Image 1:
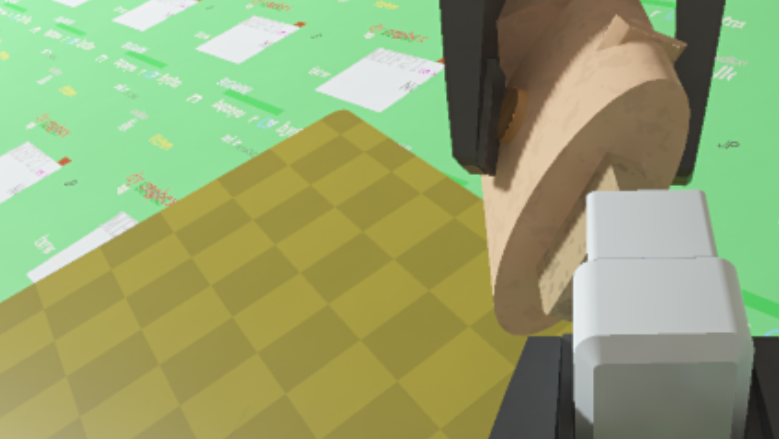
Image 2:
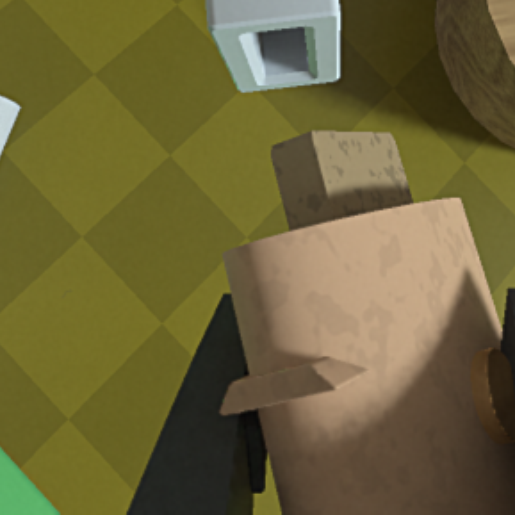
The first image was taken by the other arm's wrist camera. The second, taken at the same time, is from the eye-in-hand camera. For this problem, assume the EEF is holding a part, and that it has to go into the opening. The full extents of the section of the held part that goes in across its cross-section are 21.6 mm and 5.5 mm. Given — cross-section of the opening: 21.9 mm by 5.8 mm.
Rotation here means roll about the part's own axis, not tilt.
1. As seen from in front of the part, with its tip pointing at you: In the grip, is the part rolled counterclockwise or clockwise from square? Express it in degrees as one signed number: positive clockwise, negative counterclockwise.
+28
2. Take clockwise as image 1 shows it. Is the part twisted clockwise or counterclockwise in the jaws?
Clockwise
